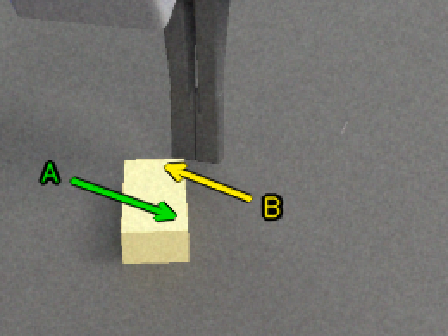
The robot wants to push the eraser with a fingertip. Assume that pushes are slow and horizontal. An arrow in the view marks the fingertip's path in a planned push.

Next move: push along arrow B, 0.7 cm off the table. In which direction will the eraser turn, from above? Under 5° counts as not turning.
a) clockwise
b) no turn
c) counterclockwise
c
